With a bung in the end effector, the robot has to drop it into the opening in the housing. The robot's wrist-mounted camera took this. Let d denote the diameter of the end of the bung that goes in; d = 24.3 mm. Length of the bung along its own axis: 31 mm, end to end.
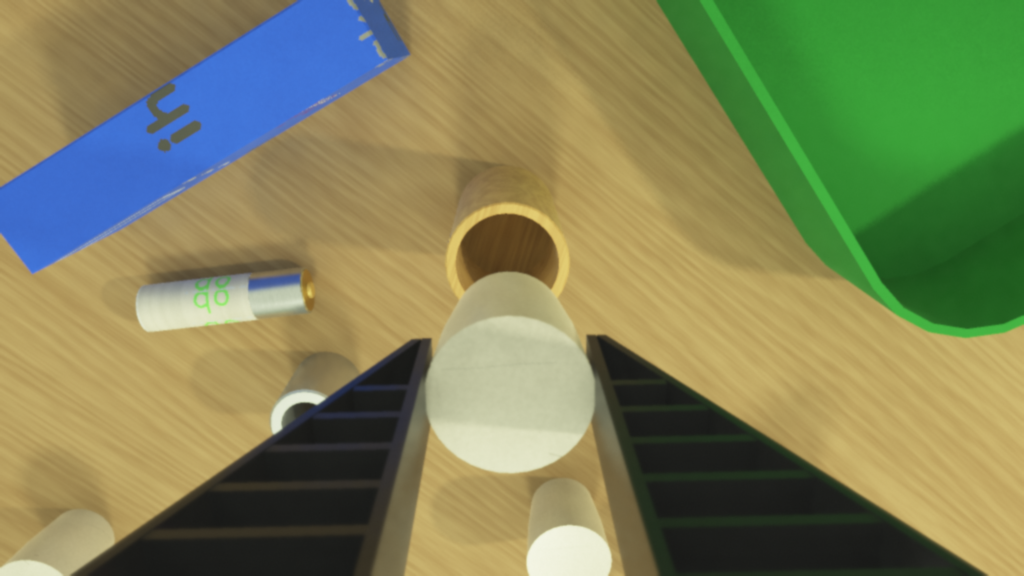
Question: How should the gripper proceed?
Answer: It's lined up and straight, so push it straight in.
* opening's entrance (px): (507,264)
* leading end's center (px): (508,324)
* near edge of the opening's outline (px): (506,213)
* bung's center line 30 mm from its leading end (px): (510,392)
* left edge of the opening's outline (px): (455,265)
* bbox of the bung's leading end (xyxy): [453, 272, 563, 375]
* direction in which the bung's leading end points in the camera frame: [-0.01, -0.29, 0.96]
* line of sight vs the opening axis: 16 deg
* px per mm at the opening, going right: 4.2
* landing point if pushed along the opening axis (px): (507,264)
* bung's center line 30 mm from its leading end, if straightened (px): (510,392)
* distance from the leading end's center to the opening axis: 0 mm
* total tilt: 0 deg
